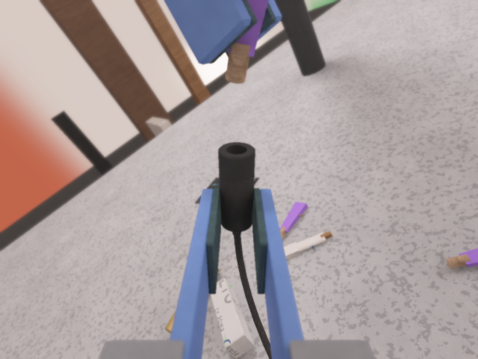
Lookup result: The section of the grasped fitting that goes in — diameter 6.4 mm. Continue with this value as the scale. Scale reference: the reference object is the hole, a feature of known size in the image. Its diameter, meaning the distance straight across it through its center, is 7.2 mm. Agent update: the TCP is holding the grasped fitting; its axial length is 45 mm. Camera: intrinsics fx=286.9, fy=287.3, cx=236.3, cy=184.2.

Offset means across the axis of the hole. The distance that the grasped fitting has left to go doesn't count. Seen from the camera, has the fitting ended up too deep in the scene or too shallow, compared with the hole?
Too deep
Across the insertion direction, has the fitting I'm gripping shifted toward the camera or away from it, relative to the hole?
It has shifted away from the camera.
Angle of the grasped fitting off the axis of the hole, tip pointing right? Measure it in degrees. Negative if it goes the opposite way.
-10
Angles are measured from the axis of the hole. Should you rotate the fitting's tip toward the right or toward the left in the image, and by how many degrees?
Toward the right, 10°
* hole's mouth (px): [236, 149]
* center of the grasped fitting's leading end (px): [235, 79]
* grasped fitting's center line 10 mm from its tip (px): [240, 46]
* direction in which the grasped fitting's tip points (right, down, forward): [-0.17, 0.75, 0.65]
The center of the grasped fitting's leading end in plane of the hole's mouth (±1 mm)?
no
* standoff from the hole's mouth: 22.3 mm
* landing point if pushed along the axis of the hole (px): [235, 144]
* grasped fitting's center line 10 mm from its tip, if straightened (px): [234, 45]
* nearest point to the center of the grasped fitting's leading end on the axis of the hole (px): [236, 83]
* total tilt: 13 degrees
